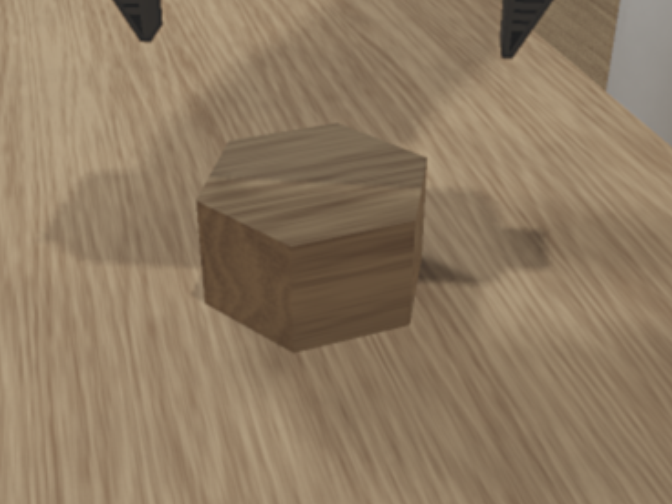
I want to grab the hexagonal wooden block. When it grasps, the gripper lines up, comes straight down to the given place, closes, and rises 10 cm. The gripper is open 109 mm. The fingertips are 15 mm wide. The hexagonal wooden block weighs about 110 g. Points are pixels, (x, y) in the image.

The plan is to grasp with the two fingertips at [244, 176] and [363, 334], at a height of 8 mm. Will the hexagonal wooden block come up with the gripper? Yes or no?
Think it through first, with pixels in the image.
Way in: clear.
The fingers overlap it by 34 mm from their tips.
Width at the pads: 71 mm
Once gripped, the pads press on it head-on.
Weight: about 110 g
Center of mass: [316, 230], 3 mm horizontally from the middle of where it's gripped
The pads can hold that.
Answer: Yes
